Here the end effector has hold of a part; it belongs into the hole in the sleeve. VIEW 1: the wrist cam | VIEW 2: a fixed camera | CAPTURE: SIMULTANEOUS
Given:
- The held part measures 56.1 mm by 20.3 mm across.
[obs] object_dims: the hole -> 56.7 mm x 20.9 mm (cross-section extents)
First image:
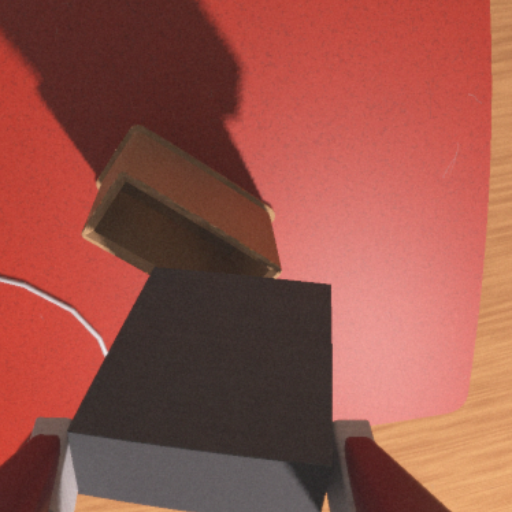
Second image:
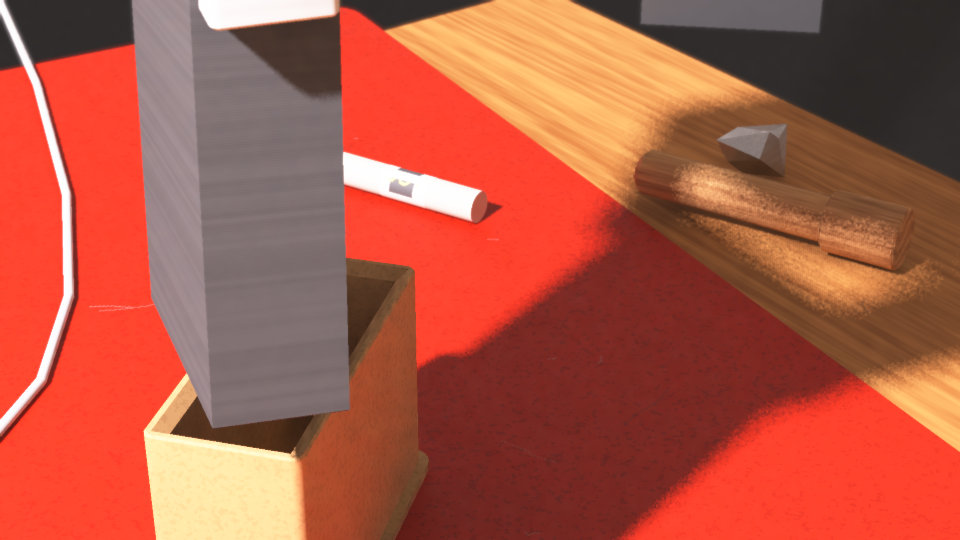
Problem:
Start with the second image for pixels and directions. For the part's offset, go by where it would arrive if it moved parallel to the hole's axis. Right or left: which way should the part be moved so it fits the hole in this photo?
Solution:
right
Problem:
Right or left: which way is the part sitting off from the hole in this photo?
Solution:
left
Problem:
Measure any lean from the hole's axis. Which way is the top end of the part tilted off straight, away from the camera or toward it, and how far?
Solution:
Away from the camera, 10 degrees
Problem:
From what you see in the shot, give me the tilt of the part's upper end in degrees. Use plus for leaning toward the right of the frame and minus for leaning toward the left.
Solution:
2°
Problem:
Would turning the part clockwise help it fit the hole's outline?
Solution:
Yes.
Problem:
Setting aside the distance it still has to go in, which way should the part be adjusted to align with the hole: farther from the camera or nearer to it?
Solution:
Farther
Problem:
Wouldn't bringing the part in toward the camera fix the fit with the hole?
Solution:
No
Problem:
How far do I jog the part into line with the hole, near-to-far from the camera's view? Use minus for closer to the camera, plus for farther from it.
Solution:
+20.5 mm
